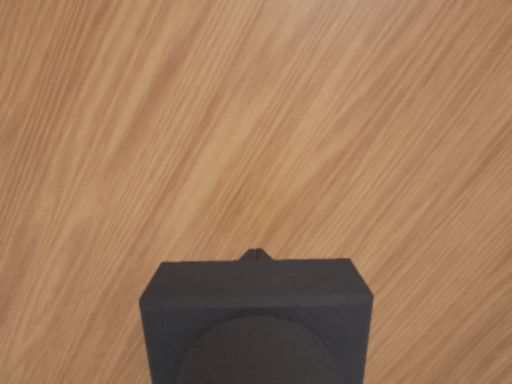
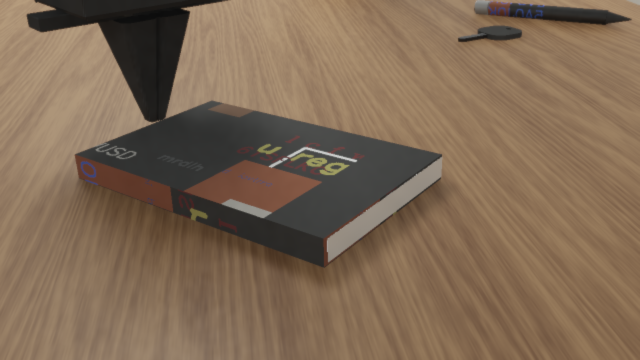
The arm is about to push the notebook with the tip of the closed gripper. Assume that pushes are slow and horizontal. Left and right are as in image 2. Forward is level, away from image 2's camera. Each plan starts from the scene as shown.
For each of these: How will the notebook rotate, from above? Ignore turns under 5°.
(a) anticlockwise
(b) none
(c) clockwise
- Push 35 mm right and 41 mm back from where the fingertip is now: b
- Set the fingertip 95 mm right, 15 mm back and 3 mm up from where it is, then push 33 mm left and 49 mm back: c
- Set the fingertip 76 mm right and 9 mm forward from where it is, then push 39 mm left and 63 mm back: a
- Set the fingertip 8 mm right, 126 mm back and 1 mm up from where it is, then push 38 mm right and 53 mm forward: b
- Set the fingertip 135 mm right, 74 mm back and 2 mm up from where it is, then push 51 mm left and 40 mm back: c
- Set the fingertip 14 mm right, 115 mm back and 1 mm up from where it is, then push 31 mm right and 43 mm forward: b
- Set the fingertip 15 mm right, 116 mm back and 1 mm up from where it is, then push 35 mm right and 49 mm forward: b
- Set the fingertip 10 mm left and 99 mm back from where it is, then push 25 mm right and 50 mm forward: c
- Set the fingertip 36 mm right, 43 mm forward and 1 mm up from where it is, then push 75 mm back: a
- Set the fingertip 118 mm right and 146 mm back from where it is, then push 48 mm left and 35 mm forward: c
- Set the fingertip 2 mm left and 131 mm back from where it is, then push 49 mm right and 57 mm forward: b
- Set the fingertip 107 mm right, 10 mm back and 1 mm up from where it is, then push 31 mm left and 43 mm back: c
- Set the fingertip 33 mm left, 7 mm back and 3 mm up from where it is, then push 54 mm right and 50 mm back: a
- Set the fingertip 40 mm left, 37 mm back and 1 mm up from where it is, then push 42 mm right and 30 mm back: a
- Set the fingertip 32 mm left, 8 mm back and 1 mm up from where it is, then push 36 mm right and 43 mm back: a
